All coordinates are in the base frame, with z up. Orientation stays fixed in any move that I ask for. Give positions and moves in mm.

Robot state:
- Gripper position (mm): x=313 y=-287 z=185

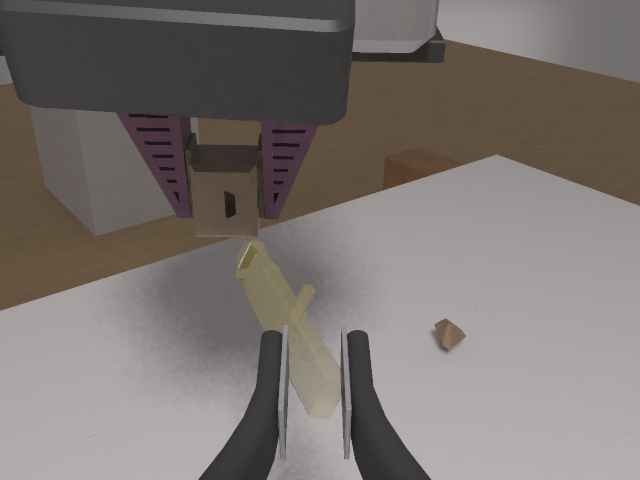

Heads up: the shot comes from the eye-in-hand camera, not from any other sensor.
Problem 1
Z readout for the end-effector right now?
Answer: 185
